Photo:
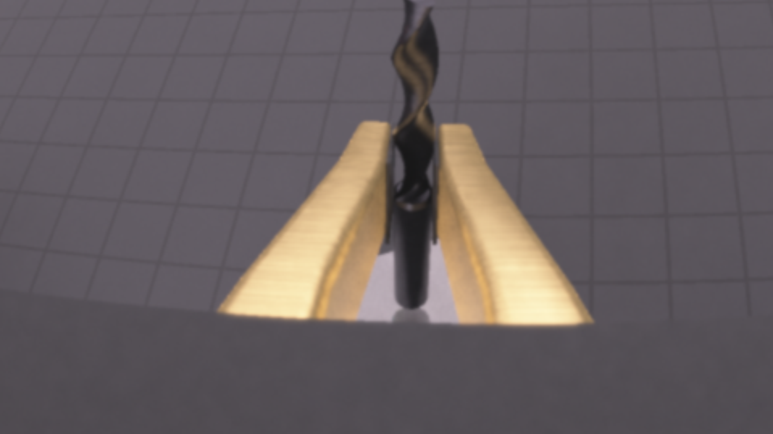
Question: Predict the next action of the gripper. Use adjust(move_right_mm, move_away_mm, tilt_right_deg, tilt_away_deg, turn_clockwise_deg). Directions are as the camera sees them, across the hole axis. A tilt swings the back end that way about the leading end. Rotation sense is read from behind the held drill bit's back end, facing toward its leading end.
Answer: adjust(0.0, 0.2, -1, 0, 0)

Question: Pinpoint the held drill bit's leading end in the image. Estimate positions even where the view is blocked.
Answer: (411, 296)

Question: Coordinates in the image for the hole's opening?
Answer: (411, 322)

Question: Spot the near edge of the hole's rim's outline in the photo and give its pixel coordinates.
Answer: (411, 339)

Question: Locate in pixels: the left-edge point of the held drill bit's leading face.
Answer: (397, 296)

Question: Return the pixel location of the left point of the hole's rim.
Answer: (392, 322)

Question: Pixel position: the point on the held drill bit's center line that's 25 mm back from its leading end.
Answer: (412, 241)

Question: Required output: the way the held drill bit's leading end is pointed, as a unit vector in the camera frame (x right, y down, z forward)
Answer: [-0.03, 0.74, 0.67]

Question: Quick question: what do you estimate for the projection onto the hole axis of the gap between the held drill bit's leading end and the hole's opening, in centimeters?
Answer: 1.43 cm

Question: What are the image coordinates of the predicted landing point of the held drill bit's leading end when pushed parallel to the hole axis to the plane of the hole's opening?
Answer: (411, 323)
